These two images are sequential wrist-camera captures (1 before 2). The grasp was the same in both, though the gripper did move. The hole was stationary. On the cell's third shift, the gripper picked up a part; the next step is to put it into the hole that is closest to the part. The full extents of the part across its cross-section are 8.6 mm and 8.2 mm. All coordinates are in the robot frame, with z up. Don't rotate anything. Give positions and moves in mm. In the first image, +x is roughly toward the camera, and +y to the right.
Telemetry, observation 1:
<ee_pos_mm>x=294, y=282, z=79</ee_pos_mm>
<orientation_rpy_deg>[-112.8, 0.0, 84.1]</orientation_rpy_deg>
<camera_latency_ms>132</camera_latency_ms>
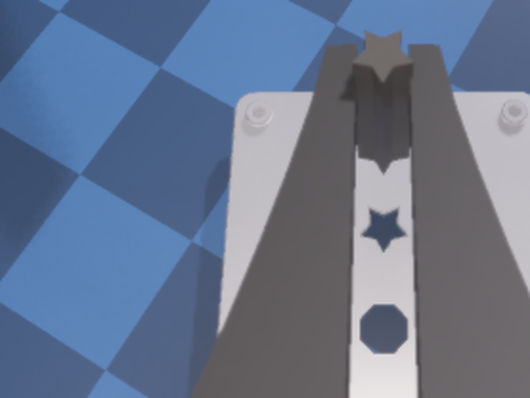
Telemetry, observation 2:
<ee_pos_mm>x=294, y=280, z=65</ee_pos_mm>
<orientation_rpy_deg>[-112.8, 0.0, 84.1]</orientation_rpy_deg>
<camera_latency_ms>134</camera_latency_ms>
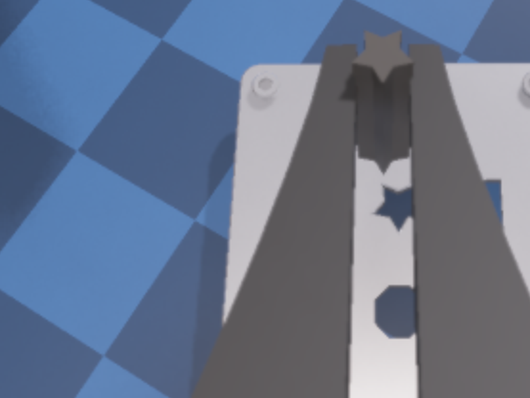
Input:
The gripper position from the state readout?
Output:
x=294, y=280, z=65
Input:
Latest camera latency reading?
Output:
134 ms
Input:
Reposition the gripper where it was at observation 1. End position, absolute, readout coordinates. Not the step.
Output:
x=294, y=282, z=79
